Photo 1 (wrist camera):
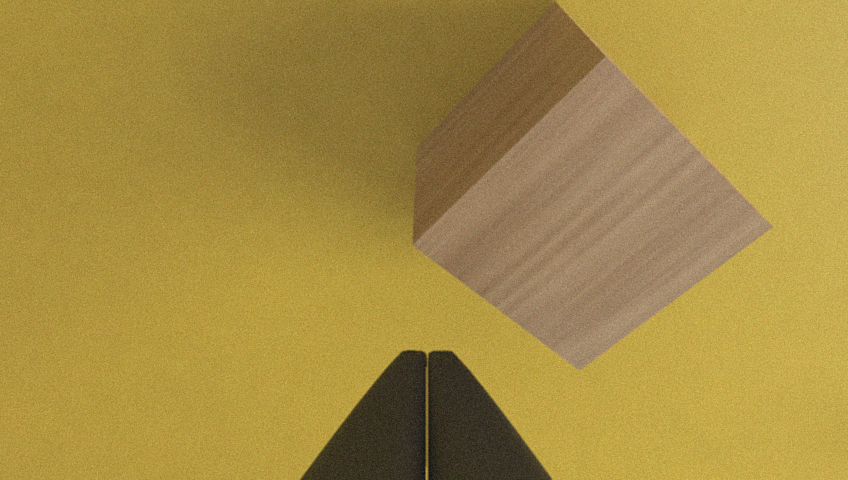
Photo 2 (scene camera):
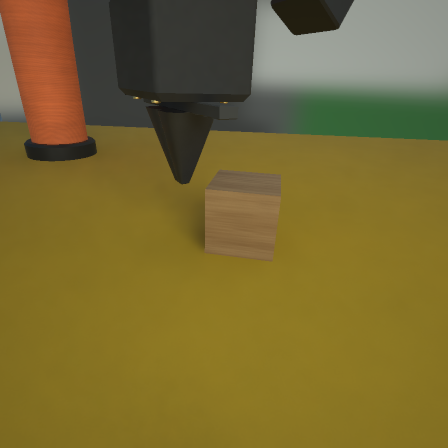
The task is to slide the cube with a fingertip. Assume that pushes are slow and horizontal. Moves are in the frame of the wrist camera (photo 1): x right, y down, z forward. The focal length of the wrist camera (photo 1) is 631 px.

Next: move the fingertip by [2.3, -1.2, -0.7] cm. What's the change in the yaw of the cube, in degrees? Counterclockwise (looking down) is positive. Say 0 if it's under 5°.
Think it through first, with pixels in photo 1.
The push goes from [427, 359] to [545, 305].
In photo 1, it goes mostly right.
The center of mass is at [567, 181]. Projected to the push's height, it's at [585, 223].
The push's line passes below the center of mass.
Pushing right, below the center of mass, turns it counterclockwise.
Answer: 15

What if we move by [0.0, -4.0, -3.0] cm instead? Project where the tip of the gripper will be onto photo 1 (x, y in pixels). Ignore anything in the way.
[428, 147]

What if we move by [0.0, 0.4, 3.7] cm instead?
[426, 349]

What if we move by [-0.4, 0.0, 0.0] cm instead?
[406, 359]

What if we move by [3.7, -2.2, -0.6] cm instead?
[612, 256]

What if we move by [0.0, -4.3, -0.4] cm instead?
[427, 151]

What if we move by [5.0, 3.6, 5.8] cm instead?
[591, 442]

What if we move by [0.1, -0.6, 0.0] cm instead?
[432, 333]
